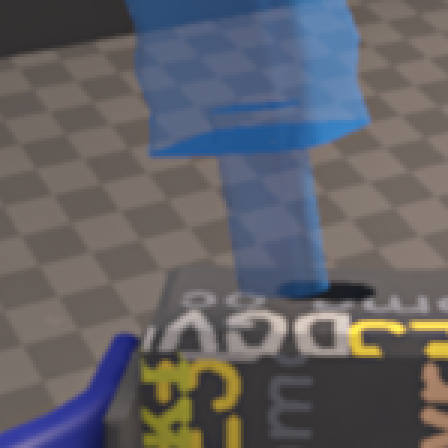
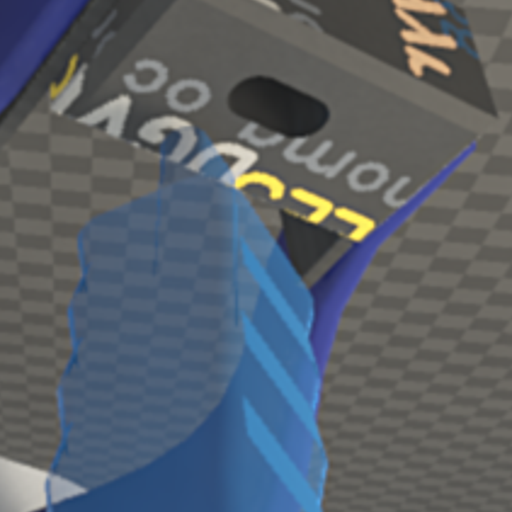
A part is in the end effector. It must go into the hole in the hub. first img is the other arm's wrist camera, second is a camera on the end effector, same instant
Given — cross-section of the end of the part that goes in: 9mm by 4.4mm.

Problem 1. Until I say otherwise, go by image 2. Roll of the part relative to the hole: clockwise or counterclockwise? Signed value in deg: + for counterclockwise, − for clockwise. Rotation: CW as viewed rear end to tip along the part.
-26
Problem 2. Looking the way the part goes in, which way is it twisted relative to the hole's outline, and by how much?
Clockwise, 26°
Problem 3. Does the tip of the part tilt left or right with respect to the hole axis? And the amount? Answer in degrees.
right, 3 degrees
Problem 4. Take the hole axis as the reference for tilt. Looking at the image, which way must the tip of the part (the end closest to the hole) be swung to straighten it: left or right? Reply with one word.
left
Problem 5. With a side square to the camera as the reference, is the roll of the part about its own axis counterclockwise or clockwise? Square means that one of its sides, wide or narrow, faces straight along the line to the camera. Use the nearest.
counterclockwise
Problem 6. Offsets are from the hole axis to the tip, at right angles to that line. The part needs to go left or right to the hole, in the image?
Right
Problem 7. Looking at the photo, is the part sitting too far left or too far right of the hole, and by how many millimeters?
Too far left, 7.9 mm
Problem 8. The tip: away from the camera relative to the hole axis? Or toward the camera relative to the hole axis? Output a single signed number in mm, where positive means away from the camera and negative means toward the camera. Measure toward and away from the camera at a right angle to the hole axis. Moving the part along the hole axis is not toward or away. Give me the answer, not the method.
+3.0
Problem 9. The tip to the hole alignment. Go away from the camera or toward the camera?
toward
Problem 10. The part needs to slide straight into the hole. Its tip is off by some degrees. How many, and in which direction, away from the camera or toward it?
10 degrees, away from the camera.
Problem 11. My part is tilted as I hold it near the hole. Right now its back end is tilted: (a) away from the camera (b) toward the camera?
b
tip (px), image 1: [283, 290]
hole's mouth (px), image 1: [325, 291]
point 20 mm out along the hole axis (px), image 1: [329, 98]
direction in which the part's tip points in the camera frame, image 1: [0.14, 0.97, 0.18]
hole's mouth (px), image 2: [278, 107]
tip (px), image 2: [199, 162]
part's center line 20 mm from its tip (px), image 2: [195, 320]
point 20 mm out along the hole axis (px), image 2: [305, 286]
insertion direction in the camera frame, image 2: [-0.03, -0.61, 0.80]
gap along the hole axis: 2.8 mm
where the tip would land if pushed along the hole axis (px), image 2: [197, 139]
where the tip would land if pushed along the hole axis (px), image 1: [283, 317]
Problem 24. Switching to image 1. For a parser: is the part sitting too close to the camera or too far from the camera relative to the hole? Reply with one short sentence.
It is too close to the camera.
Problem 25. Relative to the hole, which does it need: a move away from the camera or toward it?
away
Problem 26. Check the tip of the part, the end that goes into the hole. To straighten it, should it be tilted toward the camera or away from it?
Away from it
